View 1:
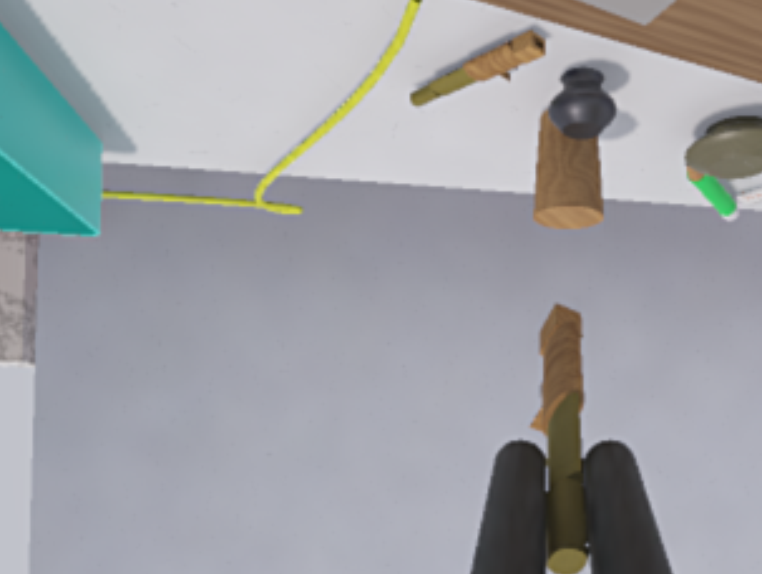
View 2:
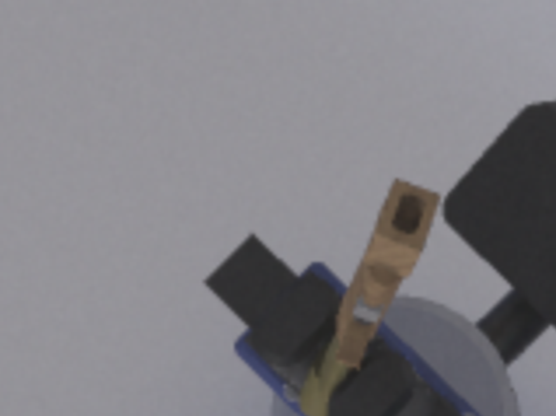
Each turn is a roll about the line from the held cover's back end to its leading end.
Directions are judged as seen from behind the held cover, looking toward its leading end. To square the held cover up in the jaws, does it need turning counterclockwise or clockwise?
counterclockwise
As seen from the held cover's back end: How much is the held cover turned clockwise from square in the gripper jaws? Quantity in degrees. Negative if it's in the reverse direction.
25.8
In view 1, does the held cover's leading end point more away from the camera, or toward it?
away
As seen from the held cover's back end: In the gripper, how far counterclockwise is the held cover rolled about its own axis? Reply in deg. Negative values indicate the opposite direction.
-25.8
